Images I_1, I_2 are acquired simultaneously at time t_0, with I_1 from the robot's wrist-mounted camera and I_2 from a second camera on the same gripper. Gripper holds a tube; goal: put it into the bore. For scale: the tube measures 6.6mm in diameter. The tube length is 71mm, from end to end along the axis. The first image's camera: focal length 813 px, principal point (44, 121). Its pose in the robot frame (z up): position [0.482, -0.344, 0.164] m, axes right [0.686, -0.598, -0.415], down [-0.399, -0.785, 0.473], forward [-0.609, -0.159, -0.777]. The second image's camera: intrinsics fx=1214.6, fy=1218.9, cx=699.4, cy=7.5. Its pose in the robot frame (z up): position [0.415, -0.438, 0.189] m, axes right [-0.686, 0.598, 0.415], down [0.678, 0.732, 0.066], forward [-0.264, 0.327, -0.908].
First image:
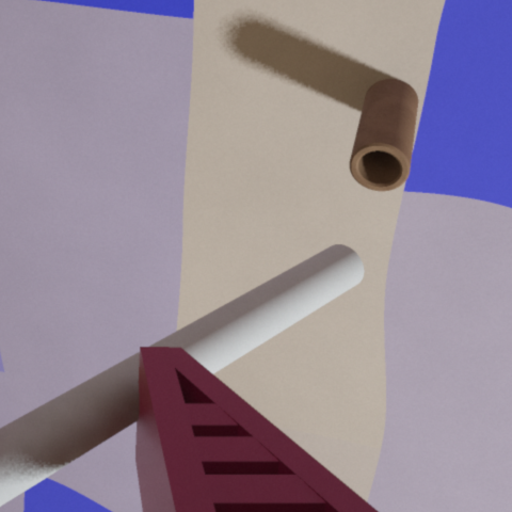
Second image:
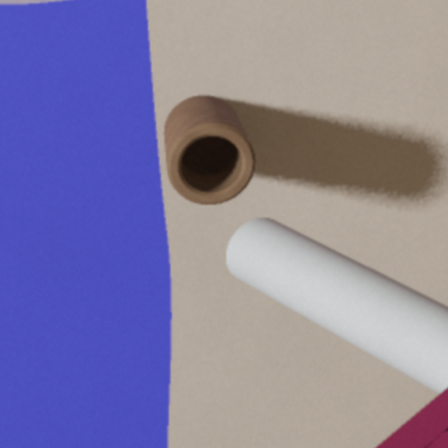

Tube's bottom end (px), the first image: (343, 265)
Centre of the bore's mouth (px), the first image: (378, 168)
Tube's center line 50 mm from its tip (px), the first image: (99, 407)
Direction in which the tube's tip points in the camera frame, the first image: [0.77, -0.22, 0.60]
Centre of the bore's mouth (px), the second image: (211, 164)
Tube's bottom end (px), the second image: (256, 249)
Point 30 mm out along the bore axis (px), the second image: (226, 218)
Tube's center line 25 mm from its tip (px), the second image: (411, 331)
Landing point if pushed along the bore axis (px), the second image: (234, 183)
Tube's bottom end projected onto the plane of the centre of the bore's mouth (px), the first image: (367, 153)

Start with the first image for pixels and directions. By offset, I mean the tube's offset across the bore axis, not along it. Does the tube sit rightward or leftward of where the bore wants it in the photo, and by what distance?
Leftward, 2.4 mm

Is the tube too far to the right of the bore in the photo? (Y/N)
N

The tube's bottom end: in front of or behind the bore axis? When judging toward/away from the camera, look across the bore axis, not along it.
In front

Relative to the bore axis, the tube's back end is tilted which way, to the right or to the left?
Left

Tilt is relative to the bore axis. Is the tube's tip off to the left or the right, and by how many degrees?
The right, 26°

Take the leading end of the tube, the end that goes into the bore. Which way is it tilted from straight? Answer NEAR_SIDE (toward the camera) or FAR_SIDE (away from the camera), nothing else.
FAR_SIDE

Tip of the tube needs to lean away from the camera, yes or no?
No
